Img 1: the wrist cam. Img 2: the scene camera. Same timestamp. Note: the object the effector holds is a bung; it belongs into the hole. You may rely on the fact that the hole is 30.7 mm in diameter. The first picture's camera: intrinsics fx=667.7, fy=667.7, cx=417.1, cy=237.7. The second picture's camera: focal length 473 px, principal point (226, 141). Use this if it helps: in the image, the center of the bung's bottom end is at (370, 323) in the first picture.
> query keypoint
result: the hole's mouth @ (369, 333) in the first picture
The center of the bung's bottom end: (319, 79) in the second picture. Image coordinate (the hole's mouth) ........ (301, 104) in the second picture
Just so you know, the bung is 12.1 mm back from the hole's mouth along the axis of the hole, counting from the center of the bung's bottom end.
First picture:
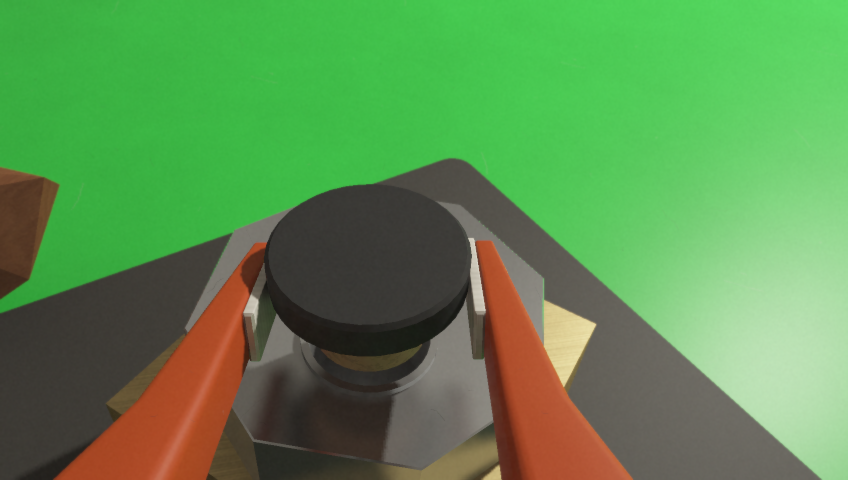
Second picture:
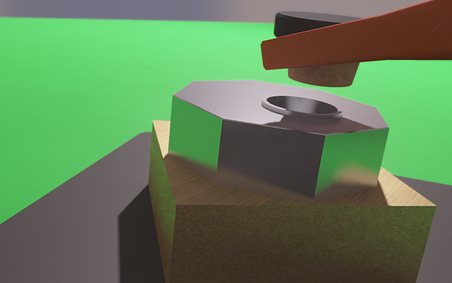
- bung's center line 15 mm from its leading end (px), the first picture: (369, 279)
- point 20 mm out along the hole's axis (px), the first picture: (372, 279)
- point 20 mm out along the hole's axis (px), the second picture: (309, 57)
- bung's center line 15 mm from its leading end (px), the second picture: (325, 42)
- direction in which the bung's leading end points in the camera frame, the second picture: [-0.09, 0.94, 0.34]
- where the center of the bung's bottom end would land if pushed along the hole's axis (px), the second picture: (314, 108)
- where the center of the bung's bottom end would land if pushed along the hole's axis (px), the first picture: (369, 355)
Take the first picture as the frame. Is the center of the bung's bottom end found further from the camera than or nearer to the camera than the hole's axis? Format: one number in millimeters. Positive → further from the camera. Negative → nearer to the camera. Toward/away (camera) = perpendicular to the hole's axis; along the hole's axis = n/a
-6.7
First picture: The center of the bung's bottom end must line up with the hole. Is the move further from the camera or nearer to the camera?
further
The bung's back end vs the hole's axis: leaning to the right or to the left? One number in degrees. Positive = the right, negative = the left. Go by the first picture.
-3
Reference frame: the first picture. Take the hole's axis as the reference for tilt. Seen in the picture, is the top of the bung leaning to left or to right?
left
